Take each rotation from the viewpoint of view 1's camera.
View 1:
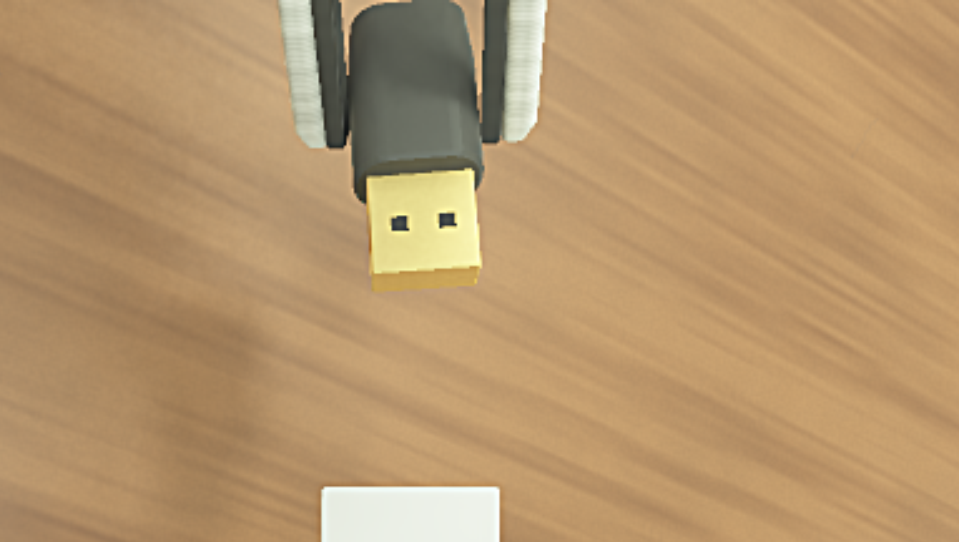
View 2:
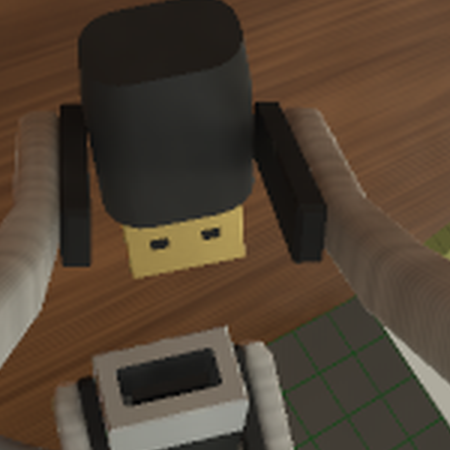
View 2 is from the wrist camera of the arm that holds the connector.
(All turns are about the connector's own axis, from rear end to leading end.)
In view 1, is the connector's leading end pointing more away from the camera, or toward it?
toward
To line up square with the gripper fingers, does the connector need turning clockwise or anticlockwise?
anticlockwise
